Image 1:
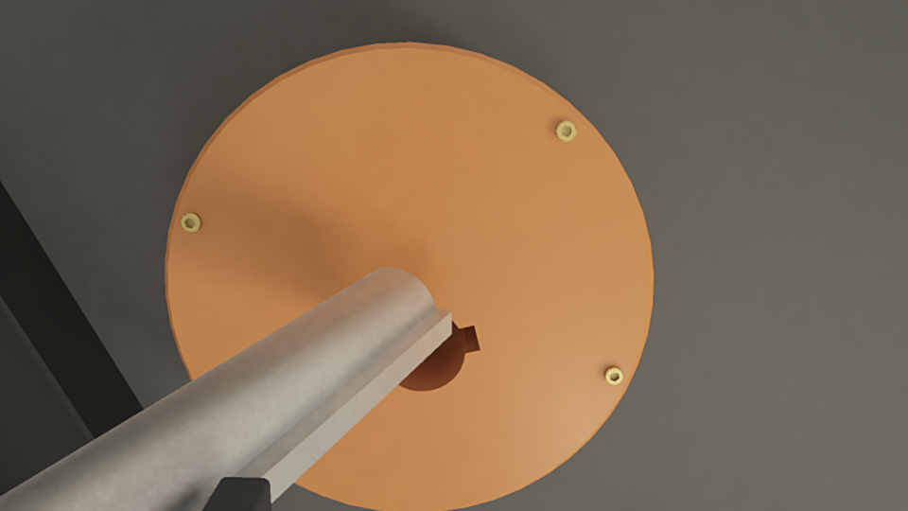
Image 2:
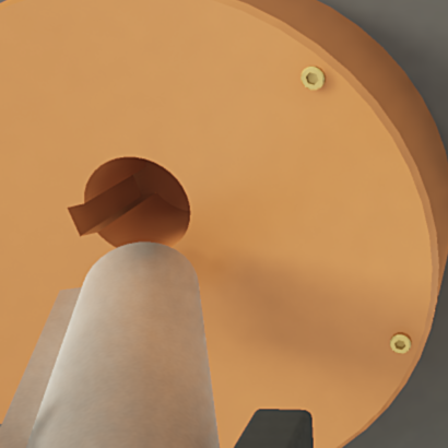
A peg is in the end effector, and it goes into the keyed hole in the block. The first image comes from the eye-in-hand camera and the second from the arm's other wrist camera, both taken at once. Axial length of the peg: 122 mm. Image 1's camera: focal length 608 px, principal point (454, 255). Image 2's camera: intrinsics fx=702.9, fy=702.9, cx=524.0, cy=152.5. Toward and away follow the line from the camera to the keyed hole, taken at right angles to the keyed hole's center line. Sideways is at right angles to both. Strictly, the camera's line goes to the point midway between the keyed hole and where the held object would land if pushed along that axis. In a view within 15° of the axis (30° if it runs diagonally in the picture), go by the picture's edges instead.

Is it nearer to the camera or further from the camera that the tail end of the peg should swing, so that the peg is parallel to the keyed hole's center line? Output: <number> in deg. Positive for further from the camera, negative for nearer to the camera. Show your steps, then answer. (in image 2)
Leading end at (142, 292)
50 mm back along its center line: (134, 363)
If it were straight, that would be at (22, 402)
The difference has a component of 84.4 px nearer to the camera
At about 4.03 px/mm, that's 84.4 / 4.03 = 20.9 mm
Its tail end leans asin(20.9 / 50) = 25° that way, so its leading end points further from the camera
Answer: 25

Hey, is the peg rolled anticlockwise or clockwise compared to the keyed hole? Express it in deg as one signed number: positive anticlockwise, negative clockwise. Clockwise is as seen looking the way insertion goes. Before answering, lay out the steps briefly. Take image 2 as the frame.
Across its leading end, its midline runs from (71, 302) to (207, 283)
Matched to the keyed hole, that would run from (75, 317) to (204, 268)
So it's rolled about 15° clockwise
Answer: -15
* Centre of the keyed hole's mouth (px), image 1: (421, 350)
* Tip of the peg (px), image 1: (397, 310)
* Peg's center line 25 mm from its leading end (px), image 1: (351, 345)
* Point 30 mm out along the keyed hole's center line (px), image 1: (415, 388)
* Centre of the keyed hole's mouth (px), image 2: (137, 206)
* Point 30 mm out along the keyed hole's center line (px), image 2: (76, 248)
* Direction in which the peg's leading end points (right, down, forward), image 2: [-0.45, -0.14, 0.88]
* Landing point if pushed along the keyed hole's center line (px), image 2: (168, 267)
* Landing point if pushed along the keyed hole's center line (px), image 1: (401, 296)
